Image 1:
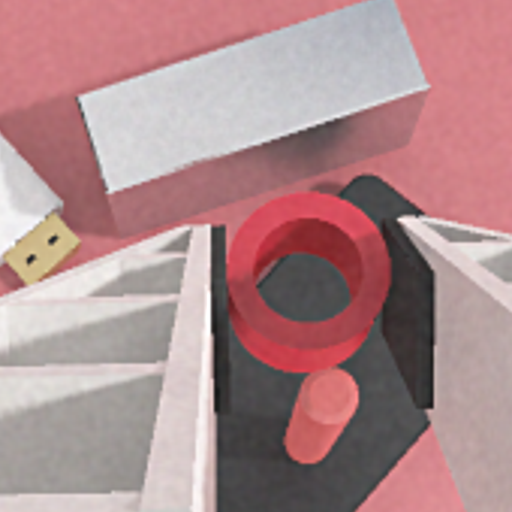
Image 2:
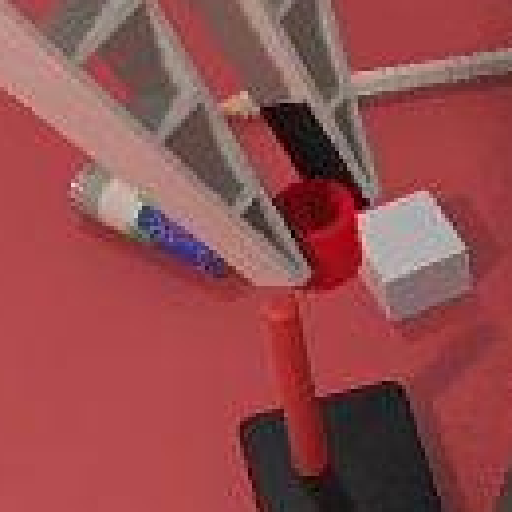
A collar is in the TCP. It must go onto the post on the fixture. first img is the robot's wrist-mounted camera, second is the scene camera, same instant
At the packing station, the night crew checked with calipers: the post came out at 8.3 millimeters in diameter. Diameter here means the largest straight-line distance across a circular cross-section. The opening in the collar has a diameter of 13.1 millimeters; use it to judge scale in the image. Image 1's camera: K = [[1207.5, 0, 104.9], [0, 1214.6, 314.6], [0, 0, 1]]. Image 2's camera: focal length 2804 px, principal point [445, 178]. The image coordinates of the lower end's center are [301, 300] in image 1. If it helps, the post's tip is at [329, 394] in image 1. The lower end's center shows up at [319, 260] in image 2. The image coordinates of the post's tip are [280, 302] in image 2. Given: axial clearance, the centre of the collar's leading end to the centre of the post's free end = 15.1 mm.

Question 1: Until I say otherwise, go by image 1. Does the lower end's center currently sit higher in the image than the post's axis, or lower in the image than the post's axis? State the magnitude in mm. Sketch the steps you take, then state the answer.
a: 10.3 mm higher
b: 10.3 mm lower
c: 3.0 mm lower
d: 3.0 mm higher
Lower end at [301, 300], post at [329, 394]
Gap along the axis ≈ 15.1 mm
Pushed straight on, it lands at [295, 324]
Its miss has a component of 70.6 px toward the top of the picture
Scale that way ≈ 6.86 px/mm
Offset = 70.6 / 6.86 = 10.3 mm
Final answer: a
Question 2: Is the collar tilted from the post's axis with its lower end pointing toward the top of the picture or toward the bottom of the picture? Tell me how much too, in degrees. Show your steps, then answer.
Lower end at [301, 300]
10 mm back along its center line: [305, 282]
If it were straight, that would be at [305, 282]
The difference has a component of 0.0 px toward the bottom of the picture
At about 7.78 px/mm, that's 0.0 / 7.78 = 0.0 mm
Its upper end leans asin(0.0 / 10) = 0° that way
Final answer: 0°
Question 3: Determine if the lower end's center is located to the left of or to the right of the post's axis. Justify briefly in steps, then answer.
Lower end at [301, 300], post at [329, 394]
Gap along the axis ≈ 15.1 mm
Pushed straight on, it lands at [295, 324]
Its miss has a component of 31.3 px to the left
Scale that way ≈ 7.01 px/mm
Offset = 31.3 / 7.01 = 4.5 mm
Final answer: left
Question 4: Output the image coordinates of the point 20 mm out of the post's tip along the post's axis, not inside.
[341, 370]
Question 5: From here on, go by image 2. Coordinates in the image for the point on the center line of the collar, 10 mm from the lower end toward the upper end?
[314, 229]
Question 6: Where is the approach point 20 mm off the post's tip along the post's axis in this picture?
[268, 241]
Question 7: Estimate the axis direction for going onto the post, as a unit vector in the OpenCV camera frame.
[0.09, 0.70, 0.71]
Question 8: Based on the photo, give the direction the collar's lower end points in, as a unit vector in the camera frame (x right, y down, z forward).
[0.09, 0.70, 0.71]
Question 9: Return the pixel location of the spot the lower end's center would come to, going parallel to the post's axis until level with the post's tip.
[328, 305]
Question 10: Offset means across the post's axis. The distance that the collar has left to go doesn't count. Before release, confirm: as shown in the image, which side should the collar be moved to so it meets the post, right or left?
Left
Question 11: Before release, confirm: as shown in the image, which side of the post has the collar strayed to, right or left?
Right
